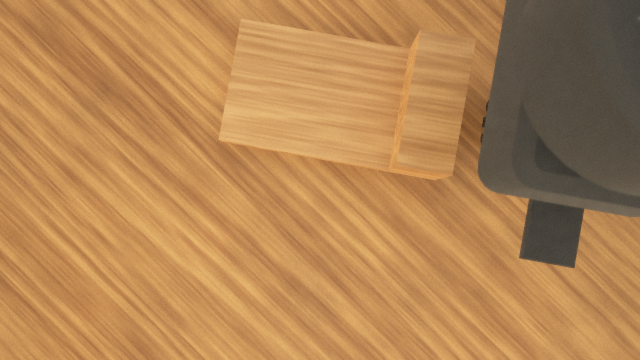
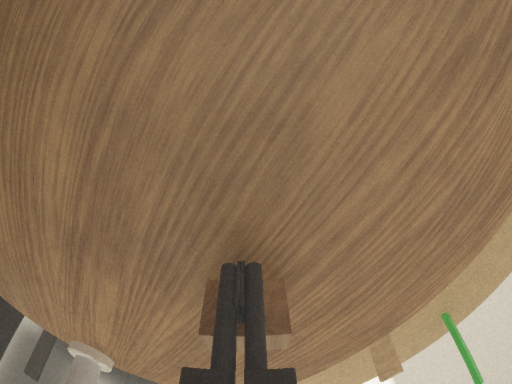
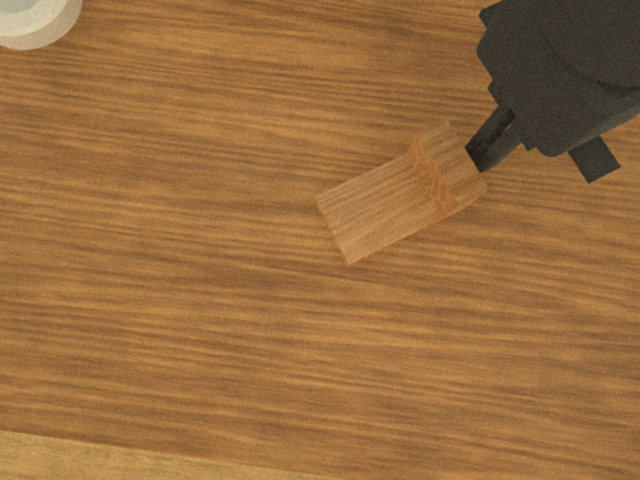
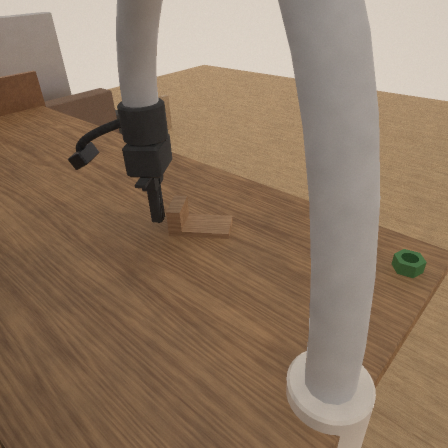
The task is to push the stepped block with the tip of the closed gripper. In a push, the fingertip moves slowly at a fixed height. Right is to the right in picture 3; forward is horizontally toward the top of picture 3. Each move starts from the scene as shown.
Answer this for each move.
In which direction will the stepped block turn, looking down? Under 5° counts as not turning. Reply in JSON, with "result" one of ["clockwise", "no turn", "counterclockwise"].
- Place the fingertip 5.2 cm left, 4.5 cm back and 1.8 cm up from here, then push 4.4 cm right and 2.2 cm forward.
{"result": "counterclockwise"}
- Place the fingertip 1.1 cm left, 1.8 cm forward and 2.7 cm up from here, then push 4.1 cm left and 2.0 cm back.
{"result": "counterclockwise"}
